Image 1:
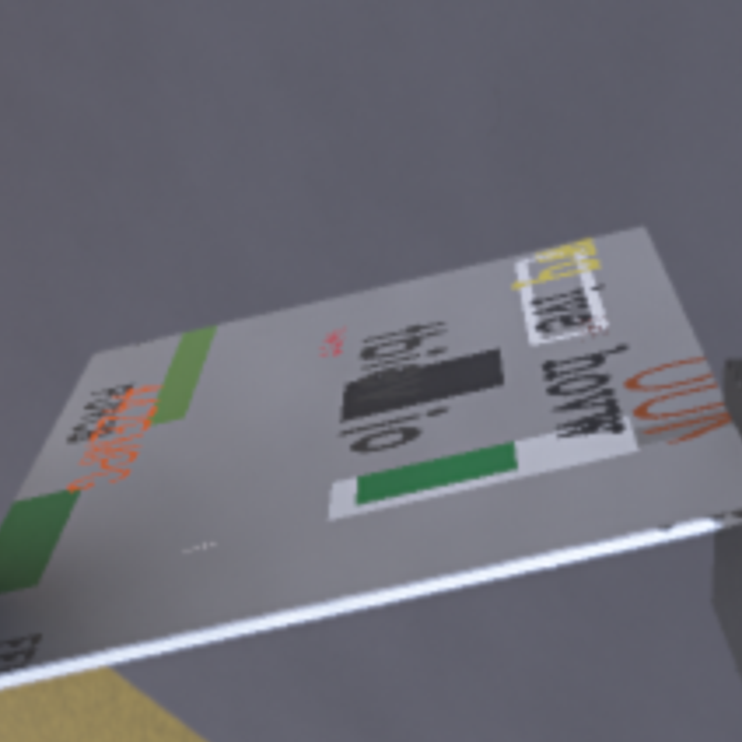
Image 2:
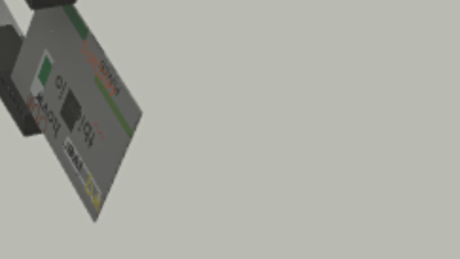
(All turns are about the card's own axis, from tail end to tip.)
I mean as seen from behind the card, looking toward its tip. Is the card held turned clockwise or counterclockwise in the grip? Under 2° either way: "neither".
Counterclockwise
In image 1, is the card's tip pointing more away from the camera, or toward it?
Away
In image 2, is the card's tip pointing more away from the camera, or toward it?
Toward
